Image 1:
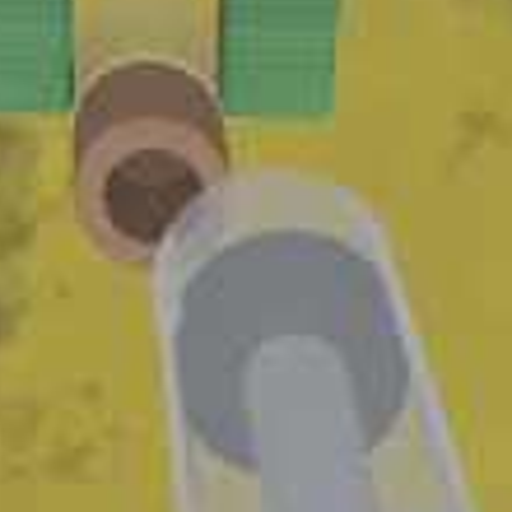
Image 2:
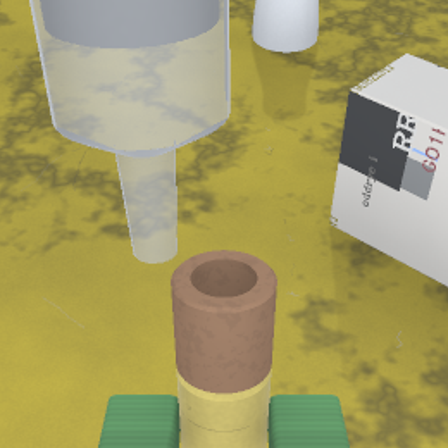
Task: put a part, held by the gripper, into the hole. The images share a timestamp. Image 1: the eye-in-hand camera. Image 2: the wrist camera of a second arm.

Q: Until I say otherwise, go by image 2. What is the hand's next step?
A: Shift the part 7 mm to the right and 2 mm away from the viewer. Then slide it straight in.
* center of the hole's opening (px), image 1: [153, 197]
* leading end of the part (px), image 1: [255, 193]
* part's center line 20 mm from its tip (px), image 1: [282, 319]
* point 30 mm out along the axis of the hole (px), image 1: [168, 385]
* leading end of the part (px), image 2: [155, 251]
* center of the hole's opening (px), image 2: [224, 277]
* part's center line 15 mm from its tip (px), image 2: [141, 106]
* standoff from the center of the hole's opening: 5 mm
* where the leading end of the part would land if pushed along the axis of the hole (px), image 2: [158, 290]
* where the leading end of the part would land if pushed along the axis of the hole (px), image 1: [250, 167]
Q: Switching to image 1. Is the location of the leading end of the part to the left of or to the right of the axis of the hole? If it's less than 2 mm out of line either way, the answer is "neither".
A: right
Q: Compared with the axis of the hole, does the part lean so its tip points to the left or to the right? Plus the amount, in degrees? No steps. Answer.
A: 1° left
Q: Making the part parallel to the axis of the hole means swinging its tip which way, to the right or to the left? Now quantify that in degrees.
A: 1° right
